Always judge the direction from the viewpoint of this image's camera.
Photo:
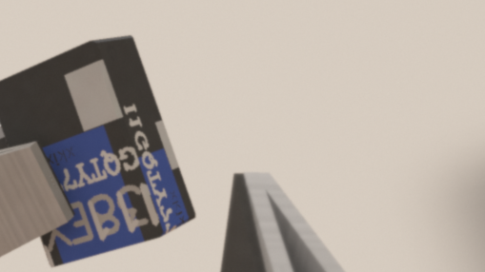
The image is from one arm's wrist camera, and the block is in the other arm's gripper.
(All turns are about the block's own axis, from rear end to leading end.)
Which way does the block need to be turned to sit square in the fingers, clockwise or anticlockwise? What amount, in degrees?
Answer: anticlockwise, 12°

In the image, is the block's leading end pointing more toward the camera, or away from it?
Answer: toward

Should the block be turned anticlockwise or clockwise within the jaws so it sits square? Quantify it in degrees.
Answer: anticlockwise, 12°
